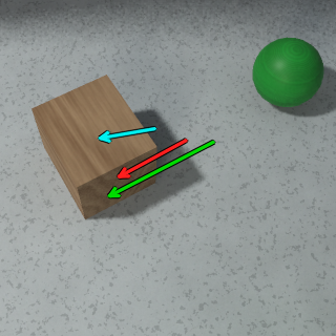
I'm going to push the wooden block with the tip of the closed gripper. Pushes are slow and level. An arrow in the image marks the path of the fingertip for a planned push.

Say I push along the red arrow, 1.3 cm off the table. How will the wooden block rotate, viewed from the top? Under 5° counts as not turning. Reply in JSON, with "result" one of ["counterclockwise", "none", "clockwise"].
{"result": "clockwise"}
